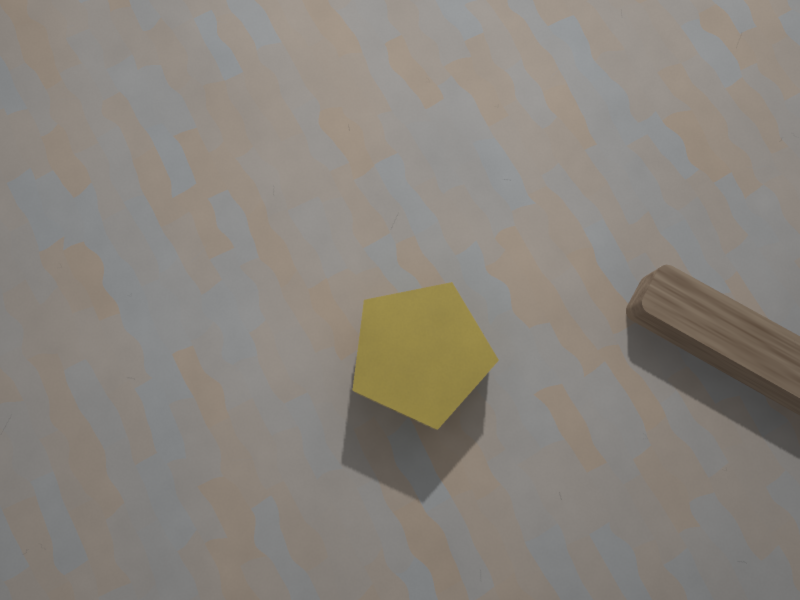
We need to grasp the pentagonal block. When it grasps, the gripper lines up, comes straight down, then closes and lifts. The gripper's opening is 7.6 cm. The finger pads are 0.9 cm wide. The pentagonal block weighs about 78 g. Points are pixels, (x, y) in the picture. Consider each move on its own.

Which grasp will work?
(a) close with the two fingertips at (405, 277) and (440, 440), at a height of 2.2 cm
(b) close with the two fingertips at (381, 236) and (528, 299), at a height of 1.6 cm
(a)
